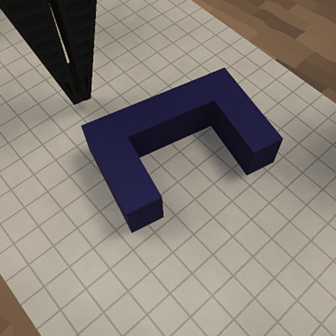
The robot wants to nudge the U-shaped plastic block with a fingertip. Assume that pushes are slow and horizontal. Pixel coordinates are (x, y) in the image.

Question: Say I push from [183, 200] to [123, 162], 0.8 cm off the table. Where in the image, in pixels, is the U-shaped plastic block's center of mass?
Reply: [176, 136]

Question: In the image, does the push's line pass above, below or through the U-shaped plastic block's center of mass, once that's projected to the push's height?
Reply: Below it

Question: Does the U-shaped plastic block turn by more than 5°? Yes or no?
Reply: Yes
